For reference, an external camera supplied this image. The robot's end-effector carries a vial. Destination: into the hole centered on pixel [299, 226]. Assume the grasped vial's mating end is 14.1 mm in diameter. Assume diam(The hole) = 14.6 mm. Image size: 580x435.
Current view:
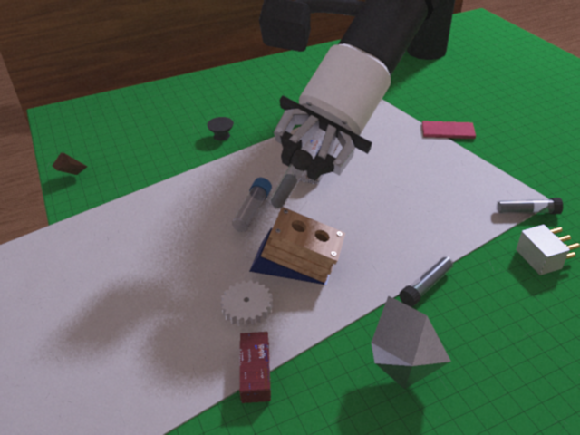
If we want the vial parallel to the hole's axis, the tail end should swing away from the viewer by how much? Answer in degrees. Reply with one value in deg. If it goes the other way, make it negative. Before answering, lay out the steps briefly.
Tip at [276, 204]
50 mm back along its center line: [297, 168]
If it were straight, that would be at [292, 164]
The difference has a component of 0.7 px toward the viewer
At about 0.73 px/mm, that's 0.7 / 0.73 = 1.0 mm
Its tail end leans asin(1.0 / 50) = 1° that way, so its tip points away from the viewer
Answer: 1

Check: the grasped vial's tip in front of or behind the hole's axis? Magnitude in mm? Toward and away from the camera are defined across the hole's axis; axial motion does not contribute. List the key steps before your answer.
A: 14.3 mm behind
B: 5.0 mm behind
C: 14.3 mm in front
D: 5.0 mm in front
Tip at [276, 204], hole at [299, 226]
Gap along the axis ≈ 9.3 mm
Pushed straight in, it lands at [273, 210]
Its miss has a component of 3.7 px away from the viewer
Scale that way ≈ 0.74 px/mm
Offset = 3.7 / 0.74 = 5.0 mm
Answer: B

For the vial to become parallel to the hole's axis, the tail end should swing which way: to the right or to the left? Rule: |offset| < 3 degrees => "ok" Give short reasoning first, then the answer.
Tip at [276, 204]
50 mm back along its center line: [297, 168]
If it were straight, that would be at [292, 164]
The difference has a component of 6.2 px to the right
At about 1.16 px/mm, that's 6.2 / 1.16 = 5.3 mm
Its tail end leans asin(5.3 / 50) = 6° that way, so its tip points to the left
Answer: left
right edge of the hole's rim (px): [306, 229]
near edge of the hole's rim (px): [296, 231]
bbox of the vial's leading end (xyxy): [269, 198, 282, 209]
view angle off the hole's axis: 46 degrees
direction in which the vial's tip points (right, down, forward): [-0.38, 0.61, 0.70]
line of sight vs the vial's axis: 46 degrees
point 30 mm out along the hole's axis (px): [309, 204]
